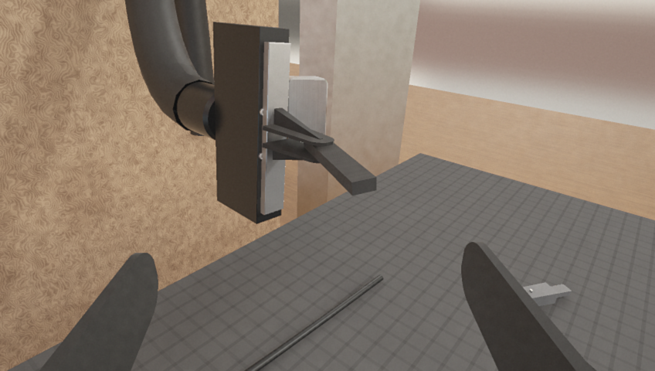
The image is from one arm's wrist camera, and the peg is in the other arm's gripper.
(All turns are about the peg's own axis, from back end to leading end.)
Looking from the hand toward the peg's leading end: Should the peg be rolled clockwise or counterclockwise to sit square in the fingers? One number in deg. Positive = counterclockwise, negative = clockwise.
9
